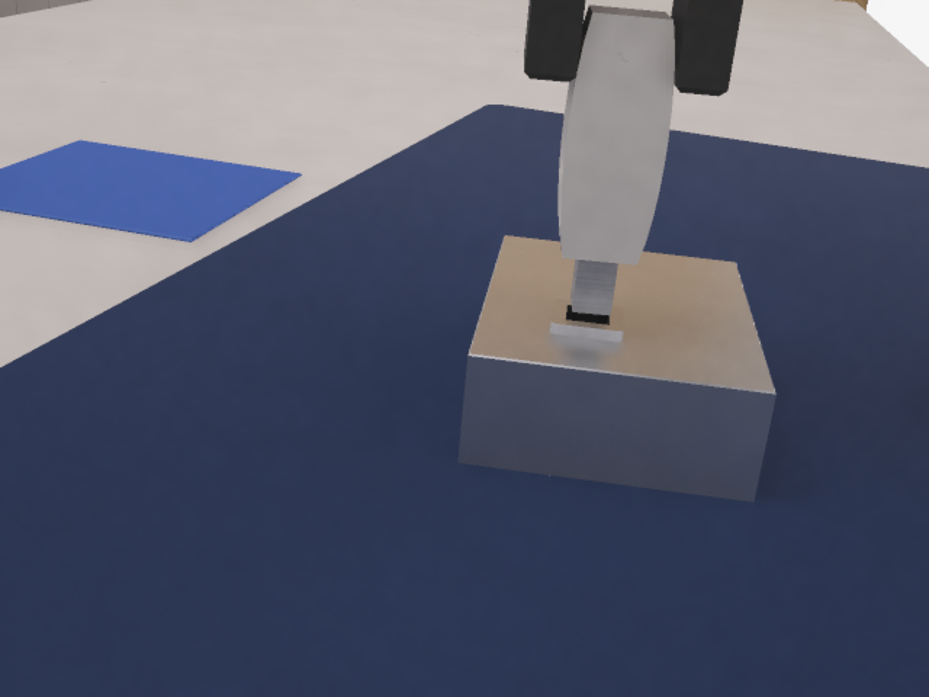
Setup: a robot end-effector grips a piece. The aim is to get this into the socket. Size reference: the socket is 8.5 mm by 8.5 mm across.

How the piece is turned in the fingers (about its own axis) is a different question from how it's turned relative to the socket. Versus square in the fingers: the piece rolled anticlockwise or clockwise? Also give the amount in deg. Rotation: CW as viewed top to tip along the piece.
0°

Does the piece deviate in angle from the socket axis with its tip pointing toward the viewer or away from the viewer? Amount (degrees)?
0°

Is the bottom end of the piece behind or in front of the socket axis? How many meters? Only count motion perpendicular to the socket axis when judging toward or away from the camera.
0.002 m in front

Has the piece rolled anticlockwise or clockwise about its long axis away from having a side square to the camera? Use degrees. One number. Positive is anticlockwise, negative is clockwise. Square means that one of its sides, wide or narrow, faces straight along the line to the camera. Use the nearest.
6

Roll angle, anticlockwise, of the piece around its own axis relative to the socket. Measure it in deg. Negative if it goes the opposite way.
4

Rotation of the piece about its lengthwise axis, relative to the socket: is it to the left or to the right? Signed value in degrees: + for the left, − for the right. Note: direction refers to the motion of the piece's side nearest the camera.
-4
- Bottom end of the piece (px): (590, 307)
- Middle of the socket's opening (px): (588, 314)
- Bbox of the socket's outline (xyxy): [566, 304, 609, 324]
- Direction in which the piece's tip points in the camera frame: [-0.08, 0.92, 0.39]
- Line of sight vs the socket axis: 69°
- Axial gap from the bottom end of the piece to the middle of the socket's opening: 0.003 m
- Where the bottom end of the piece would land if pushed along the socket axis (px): (588, 319)
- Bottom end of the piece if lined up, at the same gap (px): (589, 302)
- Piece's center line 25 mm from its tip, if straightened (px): (606, 184)
